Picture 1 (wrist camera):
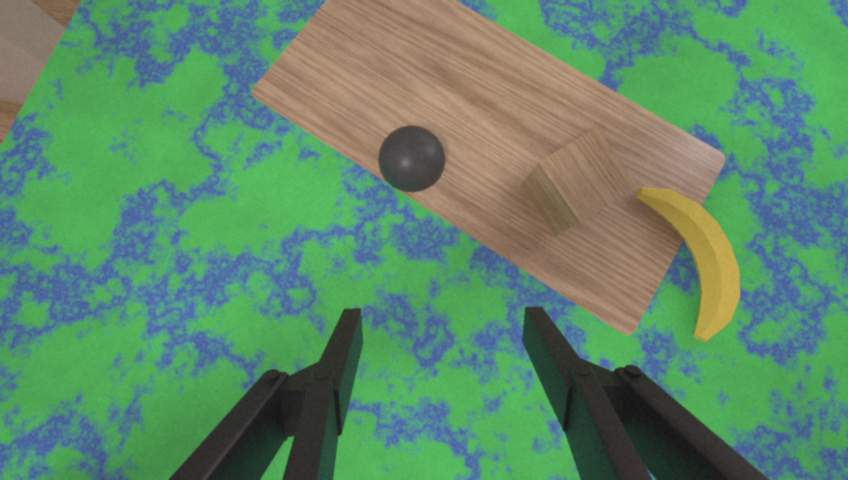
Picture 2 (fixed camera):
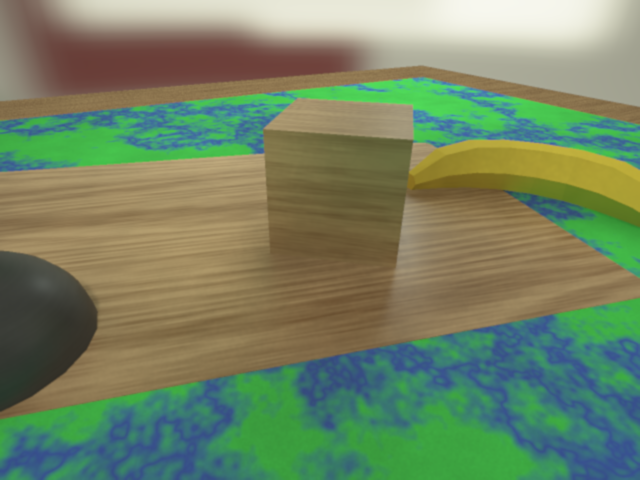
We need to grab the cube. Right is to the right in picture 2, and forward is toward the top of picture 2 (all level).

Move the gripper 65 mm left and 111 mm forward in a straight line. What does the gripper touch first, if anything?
Nothing
